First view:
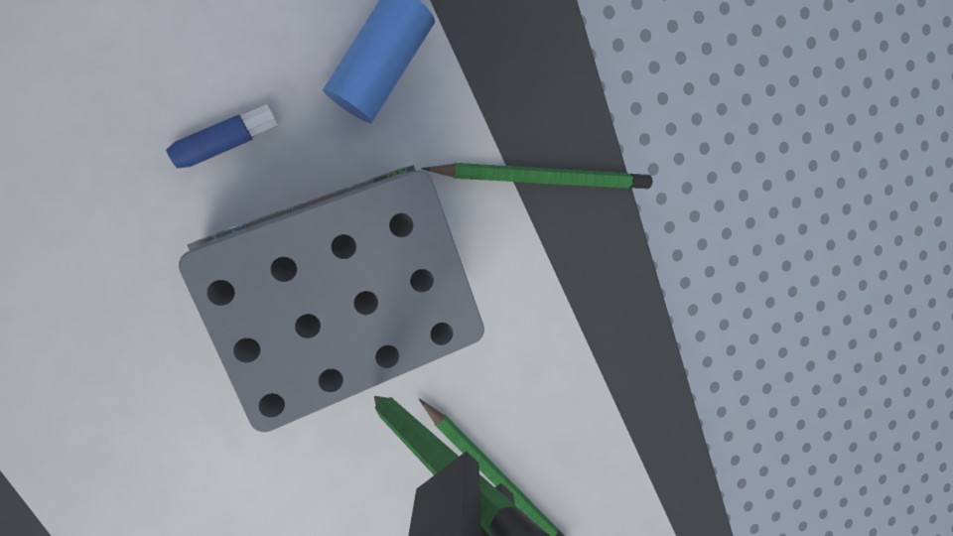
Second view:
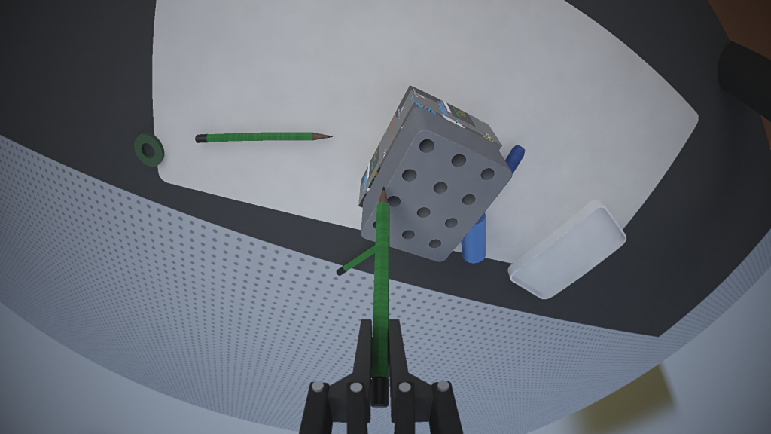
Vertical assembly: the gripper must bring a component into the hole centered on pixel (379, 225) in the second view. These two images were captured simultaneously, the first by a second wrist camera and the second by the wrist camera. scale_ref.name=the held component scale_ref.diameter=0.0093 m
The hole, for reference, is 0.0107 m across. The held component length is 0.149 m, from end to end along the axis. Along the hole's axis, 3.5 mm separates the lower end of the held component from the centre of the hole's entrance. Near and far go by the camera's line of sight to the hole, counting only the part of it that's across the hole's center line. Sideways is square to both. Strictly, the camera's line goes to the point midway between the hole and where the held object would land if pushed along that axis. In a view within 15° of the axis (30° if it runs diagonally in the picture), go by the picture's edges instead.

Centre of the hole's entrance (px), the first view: (441, 333)
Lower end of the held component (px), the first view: (374, 396)
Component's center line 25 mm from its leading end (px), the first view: (389, 410)
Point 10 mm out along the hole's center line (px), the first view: (446, 339)
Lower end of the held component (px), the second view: (383, 186)
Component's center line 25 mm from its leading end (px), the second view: (383, 212)
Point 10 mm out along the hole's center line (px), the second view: (379, 233)
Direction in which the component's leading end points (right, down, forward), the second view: [0.01, -0.75, 0.66]
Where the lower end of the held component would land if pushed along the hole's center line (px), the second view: (383, 184)
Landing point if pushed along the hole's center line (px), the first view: (374, 394)
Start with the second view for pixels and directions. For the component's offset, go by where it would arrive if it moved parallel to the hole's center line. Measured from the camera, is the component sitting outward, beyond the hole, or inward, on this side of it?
Inward
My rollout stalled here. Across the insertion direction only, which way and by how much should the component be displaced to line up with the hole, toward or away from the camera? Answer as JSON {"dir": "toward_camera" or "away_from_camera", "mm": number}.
{"dir": "away_from_camera", "mm": 40.1}
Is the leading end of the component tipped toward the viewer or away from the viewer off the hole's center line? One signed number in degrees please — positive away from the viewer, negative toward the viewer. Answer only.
-8.9
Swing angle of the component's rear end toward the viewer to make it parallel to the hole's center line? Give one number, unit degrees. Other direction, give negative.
8.9
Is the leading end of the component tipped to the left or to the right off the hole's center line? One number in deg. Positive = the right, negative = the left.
1.0
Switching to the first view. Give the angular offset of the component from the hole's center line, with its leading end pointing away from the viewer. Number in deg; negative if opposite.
1.5
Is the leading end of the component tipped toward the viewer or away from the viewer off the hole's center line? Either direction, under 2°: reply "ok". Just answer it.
ok
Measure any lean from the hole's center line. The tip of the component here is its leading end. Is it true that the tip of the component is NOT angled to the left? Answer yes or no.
no
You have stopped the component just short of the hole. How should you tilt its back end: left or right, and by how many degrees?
Left, 8.8°
